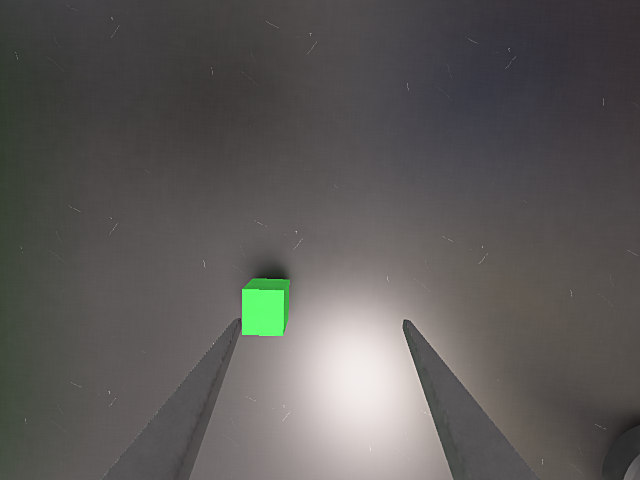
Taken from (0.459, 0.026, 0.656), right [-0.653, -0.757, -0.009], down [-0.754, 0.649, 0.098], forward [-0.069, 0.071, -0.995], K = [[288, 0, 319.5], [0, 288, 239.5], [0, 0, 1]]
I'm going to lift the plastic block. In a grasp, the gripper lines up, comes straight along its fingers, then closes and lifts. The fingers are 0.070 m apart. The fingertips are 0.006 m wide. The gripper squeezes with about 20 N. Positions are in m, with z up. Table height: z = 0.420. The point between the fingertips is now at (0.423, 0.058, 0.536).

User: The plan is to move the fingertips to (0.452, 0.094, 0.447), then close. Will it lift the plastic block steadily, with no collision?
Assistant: No.
